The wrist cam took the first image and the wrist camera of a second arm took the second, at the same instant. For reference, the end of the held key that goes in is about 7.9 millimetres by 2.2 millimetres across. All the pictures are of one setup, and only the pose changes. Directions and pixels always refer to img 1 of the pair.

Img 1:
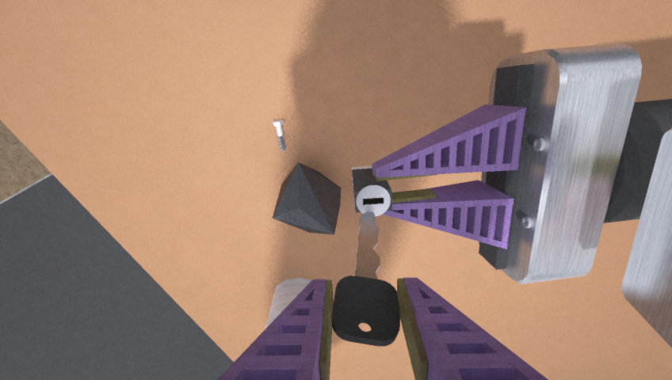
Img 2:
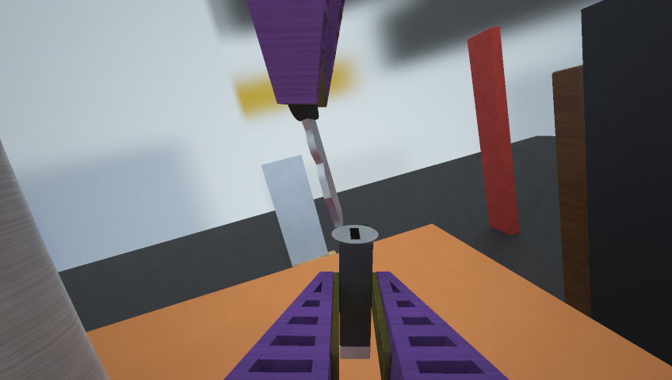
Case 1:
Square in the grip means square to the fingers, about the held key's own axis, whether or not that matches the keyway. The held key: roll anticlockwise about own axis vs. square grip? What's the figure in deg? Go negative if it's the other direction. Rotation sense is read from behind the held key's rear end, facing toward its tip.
-7

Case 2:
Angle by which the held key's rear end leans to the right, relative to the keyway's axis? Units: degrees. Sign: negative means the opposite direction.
-10

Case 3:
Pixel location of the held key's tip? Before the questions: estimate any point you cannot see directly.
(370, 213)

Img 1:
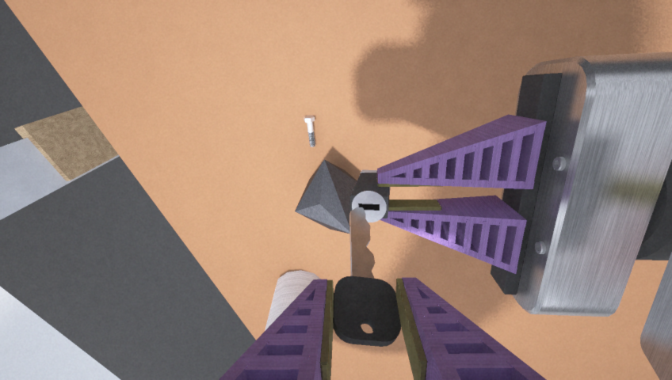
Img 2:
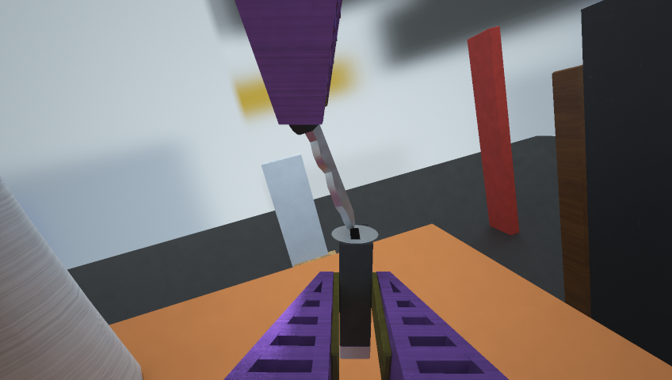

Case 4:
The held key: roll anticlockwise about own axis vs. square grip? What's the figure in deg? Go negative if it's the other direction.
-11

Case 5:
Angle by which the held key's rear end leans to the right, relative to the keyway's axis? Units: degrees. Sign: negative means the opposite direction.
14

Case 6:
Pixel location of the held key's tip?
(359, 209)
